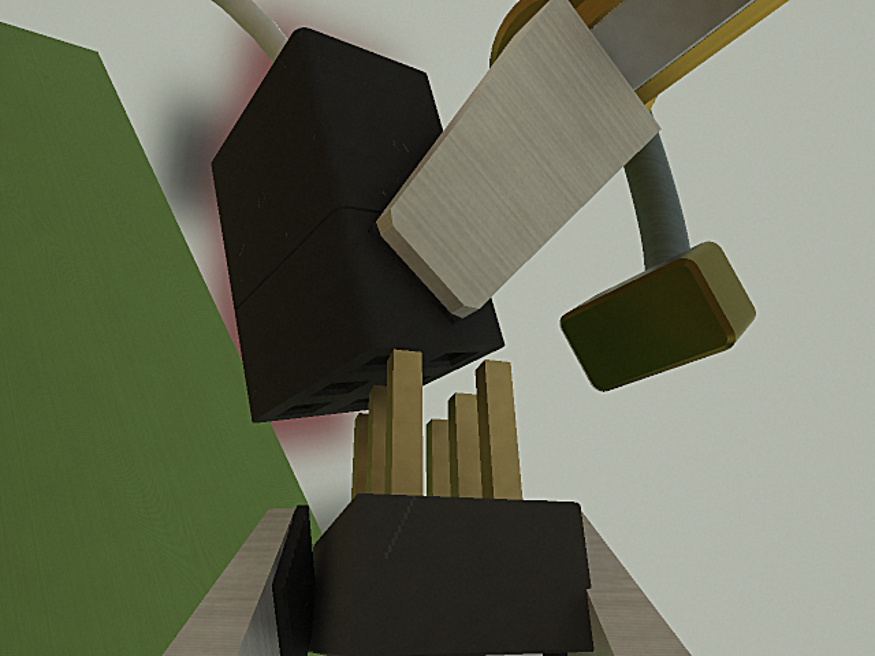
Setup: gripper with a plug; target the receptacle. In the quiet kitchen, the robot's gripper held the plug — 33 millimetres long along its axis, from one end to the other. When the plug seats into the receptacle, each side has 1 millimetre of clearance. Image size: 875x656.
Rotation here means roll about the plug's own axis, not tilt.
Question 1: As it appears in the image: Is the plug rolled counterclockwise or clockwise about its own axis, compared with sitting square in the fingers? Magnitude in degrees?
Clockwise, 16 deg
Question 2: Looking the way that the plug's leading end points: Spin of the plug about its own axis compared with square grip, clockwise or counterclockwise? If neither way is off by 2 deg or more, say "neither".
Clockwise
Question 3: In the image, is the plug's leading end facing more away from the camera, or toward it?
Away
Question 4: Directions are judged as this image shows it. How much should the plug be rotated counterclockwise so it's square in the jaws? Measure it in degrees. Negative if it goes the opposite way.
16
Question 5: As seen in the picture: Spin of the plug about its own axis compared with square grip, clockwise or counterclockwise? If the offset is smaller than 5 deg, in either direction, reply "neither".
Clockwise
